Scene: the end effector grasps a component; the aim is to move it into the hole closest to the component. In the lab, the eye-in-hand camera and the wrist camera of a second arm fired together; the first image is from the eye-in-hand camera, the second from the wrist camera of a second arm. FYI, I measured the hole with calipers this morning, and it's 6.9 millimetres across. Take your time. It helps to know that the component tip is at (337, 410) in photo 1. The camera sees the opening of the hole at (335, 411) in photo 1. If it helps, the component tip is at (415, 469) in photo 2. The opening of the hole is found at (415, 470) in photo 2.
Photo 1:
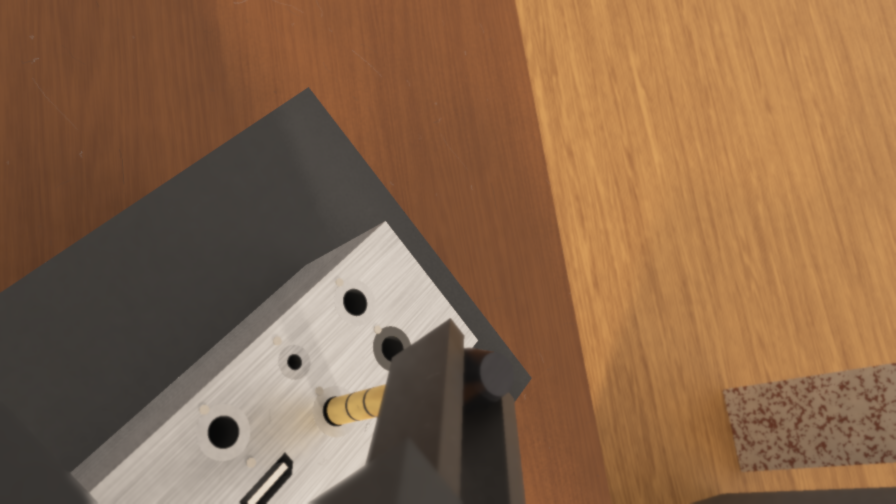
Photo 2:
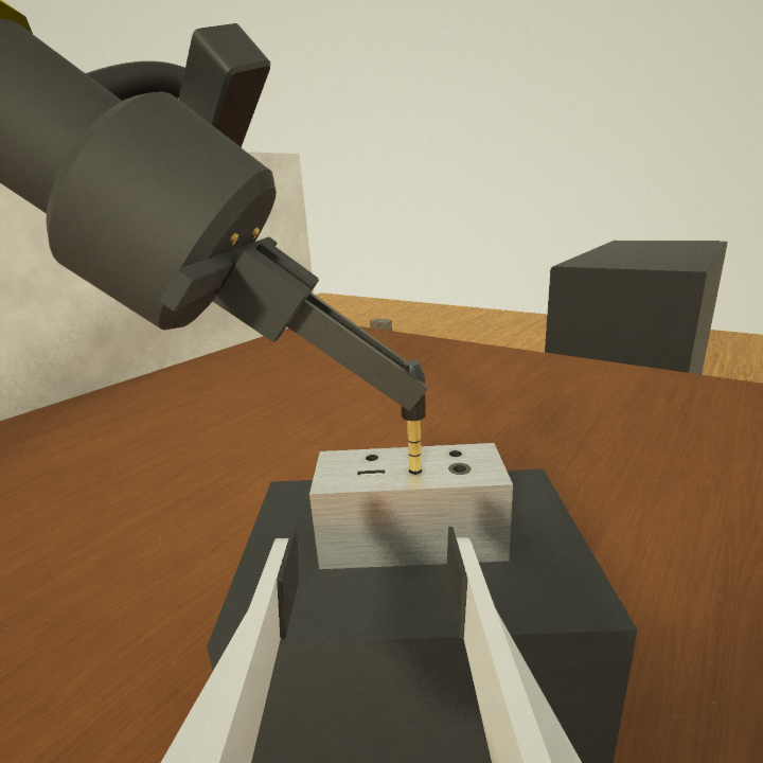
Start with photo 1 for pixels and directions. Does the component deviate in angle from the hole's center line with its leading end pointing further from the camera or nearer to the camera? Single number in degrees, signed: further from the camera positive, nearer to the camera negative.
0
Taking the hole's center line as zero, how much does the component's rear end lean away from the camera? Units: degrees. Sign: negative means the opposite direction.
0
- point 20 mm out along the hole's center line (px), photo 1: (382, 400)
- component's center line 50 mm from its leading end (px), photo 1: (472, 379)
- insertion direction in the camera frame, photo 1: [-0.60, 0.27, 0.76]
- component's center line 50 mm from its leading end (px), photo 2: (412, 376)
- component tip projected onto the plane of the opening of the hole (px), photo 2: (415, 470)
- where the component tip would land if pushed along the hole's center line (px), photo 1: (335, 411)
